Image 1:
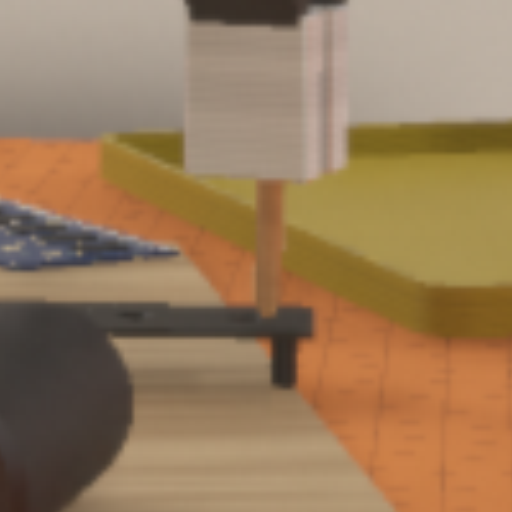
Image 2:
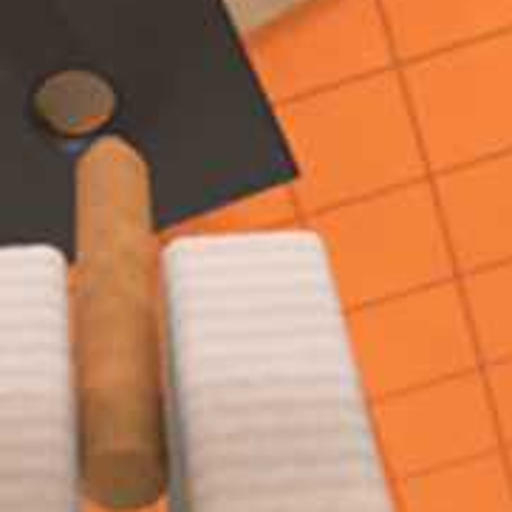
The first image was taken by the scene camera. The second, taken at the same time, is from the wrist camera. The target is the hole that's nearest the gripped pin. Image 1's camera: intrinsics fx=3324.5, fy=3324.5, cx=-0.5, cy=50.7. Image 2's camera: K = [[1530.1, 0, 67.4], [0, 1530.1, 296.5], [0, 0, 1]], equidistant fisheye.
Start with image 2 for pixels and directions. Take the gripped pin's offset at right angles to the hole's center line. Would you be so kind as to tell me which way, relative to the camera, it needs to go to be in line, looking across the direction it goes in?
Toward the camera
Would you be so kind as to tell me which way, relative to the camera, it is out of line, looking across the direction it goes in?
Away from the camera
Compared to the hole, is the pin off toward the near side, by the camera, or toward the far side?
Toward the far side, 3.5 mm.
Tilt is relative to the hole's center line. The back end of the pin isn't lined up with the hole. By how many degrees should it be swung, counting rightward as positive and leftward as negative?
+1.5°
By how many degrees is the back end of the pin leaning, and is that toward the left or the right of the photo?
1.5°, toward the left.
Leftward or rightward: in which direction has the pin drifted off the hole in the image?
Rightward
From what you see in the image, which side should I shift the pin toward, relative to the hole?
The left
